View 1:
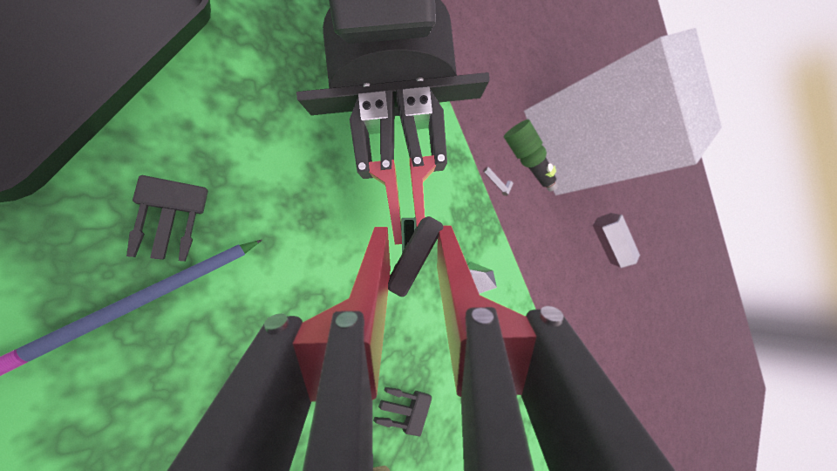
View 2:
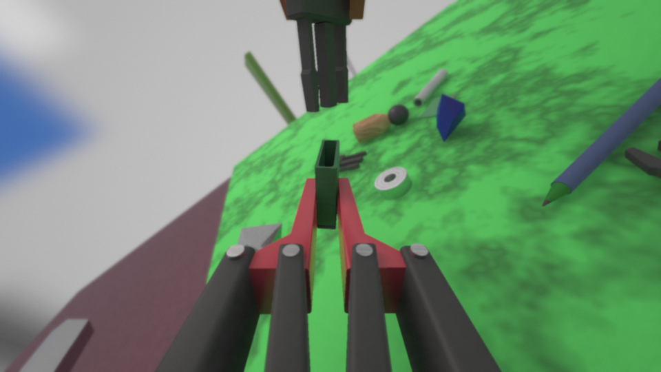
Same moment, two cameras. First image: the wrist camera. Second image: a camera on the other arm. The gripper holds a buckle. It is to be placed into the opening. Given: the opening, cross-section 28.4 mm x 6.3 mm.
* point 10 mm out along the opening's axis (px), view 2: (328, 130)
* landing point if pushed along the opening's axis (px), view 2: (329, 148)
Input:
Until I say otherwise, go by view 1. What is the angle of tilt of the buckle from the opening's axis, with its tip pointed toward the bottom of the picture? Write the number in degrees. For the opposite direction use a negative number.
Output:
-3.9
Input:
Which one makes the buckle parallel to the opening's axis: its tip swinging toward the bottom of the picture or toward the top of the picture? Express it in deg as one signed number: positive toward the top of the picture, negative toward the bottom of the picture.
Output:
-3.9
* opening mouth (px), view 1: (409, 243)
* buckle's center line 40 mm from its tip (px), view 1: (414, 255)
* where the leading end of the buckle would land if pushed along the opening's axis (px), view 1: (409, 249)
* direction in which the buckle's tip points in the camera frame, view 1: [-0.08, 0.01, 1.00]
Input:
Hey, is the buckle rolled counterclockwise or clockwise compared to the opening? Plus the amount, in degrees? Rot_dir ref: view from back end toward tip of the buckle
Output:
clockwise, 30.4°
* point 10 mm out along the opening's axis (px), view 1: (409, 243)
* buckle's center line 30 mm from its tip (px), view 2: (323, 20)
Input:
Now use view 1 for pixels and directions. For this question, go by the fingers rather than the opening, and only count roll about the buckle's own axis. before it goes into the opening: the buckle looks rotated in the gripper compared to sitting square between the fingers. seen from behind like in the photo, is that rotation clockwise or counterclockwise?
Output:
clockwise
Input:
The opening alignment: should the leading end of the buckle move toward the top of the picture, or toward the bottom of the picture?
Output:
up
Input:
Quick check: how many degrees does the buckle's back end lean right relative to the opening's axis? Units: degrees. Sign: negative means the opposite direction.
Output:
4.0
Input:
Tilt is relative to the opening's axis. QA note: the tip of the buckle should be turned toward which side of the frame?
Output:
Right
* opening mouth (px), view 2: (328, 152)
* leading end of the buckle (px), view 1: (409, 249)
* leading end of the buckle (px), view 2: (328, 106)
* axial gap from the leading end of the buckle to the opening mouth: 19.1 mm
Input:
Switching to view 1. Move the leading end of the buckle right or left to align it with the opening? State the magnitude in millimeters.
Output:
left, 0.1 mm
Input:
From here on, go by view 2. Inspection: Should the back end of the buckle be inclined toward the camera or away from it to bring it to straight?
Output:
The back end should be inclined 4.3° toward the camera.
